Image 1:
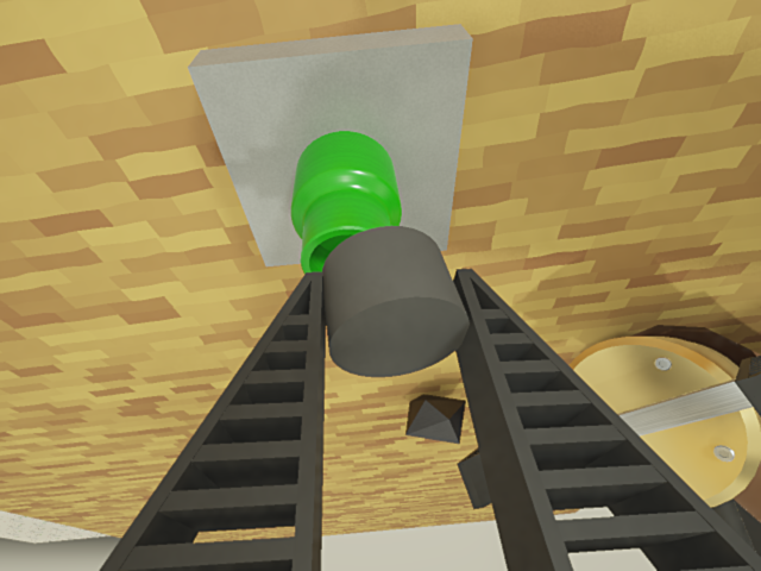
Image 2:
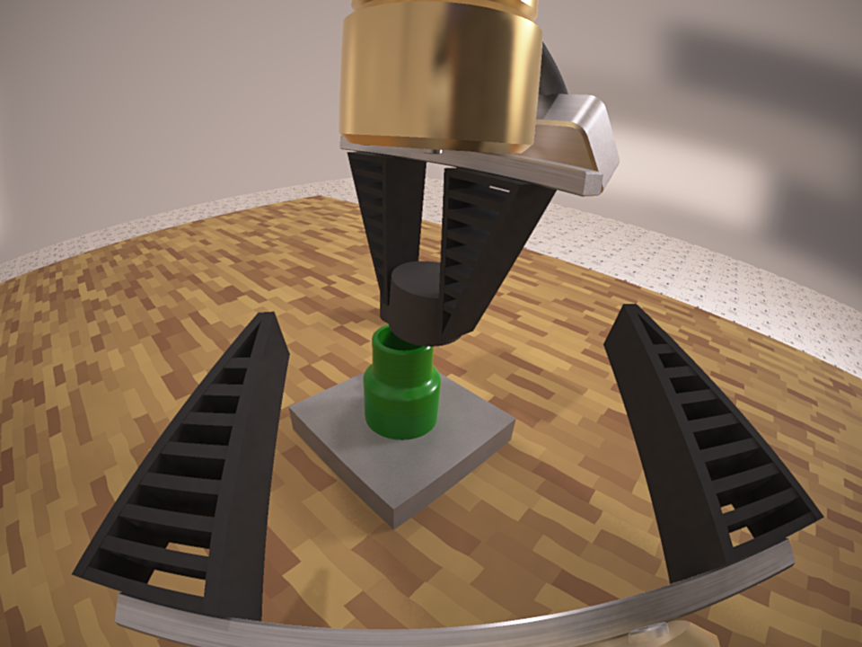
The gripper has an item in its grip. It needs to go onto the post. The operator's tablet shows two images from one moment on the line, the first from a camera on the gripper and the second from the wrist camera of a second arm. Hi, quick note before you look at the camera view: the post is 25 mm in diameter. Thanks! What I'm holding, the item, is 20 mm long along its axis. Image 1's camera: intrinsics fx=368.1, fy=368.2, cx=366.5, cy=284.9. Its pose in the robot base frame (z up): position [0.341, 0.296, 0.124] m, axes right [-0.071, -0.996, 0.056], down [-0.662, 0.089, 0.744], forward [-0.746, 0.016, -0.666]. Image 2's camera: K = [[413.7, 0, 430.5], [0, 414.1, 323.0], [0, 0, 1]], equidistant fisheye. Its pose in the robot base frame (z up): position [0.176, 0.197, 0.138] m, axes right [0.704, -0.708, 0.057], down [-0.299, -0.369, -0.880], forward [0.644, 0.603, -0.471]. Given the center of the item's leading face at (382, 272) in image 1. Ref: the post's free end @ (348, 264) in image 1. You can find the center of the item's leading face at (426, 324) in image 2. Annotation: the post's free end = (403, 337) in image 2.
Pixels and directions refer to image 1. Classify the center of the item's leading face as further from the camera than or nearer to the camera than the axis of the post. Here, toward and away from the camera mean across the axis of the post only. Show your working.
Image 1: leading end at (382, 272), post at (348, 264)
Image 2: leading end at (426, 324), post at (403, 337)
Let g be the gap along the axis, d the offset away from image 1's camera, and s the offset to the right in image 1
s ≈ 8.4 mm
In image 1 it looks 2.2 mm out along the axis: 0.71 g + 0.71 d - 0.04 s = 2.2
In image 2 it looks 5.1 mm out along the axis: 0.86 g - 0.33 d - 0.38 s = 5.1
Solving: g = 8.0 mm, d = -4.4 mm
So: nearer
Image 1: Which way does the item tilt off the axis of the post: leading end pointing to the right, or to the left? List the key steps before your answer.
Leading end at (382, 272)
10 mm back along its center line: (390, 305)
If it were straight, that would be at (386, 305)
The difference has a component of 4.4 px to the right
At about 4.49 px/mm, that's 4.4 / 4.49 = 1.0 mm
Its back end leans asin(1.0 / 10) = 6° that way, so its leading end points to the left
So: left
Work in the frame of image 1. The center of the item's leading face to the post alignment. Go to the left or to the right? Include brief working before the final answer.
Leading end at (382, 272), post at (348, 264)
Gap along the axis ≈ 7.9 mm
Pushed straight on, it lands at (379, 250)
Its miss has a component of 32.3 px to the right
Scale that way ≈ 3.86 px/mm
Offset = 32.3 / 3.86 = 8.4 mm
So: left
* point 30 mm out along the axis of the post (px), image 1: (351, 366)
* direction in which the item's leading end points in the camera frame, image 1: [-0.15, -0.74, 0.65]
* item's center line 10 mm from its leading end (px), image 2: (429, 302)
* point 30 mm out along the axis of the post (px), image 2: (405, 266)
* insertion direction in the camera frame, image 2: [-0.06, 0.88, 0.47]
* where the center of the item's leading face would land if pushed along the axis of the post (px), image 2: (425, 342)
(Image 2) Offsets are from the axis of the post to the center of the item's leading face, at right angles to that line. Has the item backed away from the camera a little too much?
No
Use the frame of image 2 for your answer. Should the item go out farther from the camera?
Yes
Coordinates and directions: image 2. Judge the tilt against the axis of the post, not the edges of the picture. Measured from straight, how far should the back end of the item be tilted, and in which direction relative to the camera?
5°, away from the camera
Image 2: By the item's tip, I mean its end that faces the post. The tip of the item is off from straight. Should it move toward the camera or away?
toward
